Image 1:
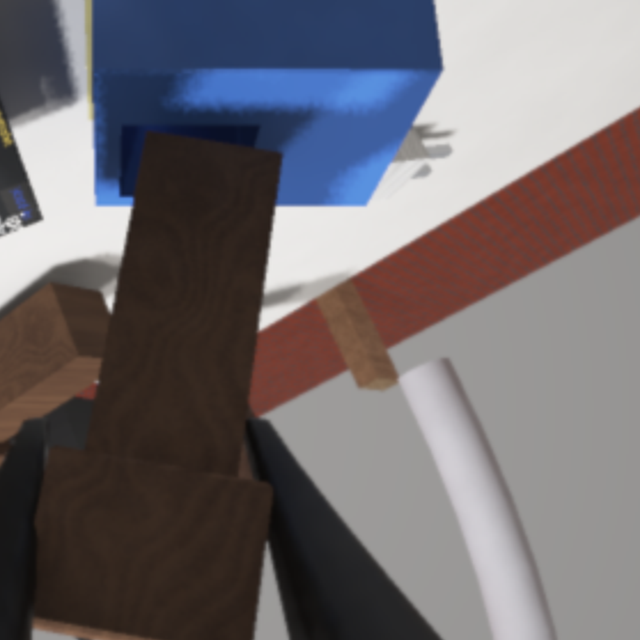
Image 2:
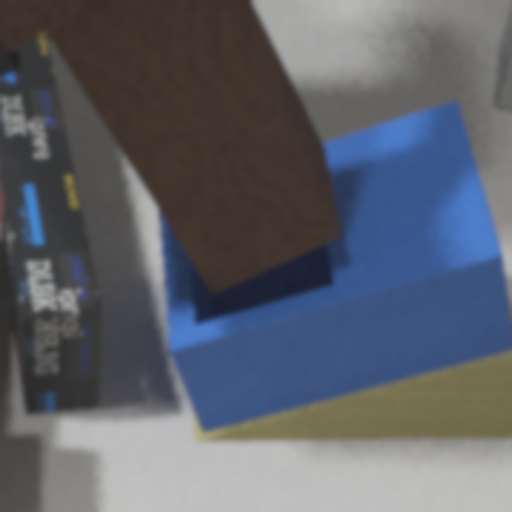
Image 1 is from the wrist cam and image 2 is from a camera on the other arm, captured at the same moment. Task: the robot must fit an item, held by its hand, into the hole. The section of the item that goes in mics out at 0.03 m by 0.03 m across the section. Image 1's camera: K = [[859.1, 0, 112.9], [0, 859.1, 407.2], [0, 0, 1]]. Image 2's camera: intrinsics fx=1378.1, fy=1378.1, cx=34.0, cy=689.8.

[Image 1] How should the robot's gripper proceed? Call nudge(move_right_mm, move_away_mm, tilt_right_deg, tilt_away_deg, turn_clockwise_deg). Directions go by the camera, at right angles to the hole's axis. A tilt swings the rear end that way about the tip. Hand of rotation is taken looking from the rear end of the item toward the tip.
nudge(-5.0, 2.9, 10, 1, 0)
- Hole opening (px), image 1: (184, 163)
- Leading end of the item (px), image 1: (206, 178)
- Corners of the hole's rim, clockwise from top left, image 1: (121, 124), (260, 125), (239, 197), (119, 197)
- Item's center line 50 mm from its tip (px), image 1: (173, 378)
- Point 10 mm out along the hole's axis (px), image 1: (186, 201)
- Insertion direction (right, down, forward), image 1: [0.00, -0.96, 0.29]
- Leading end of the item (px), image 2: (269, 221)
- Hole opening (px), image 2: (257, 259)
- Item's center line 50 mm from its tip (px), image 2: (167, 38)
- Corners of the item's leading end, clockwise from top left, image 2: (203, 208), (325, 148), (342, 235), (212, 294)
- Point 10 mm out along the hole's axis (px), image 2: (246, 224)
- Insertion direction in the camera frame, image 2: [0.36, 0.52, 0.77]
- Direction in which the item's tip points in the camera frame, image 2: [0.52, 0.47, 0.71]
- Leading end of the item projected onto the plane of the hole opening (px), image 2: (275, 242)
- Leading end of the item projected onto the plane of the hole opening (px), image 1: (205, 155)
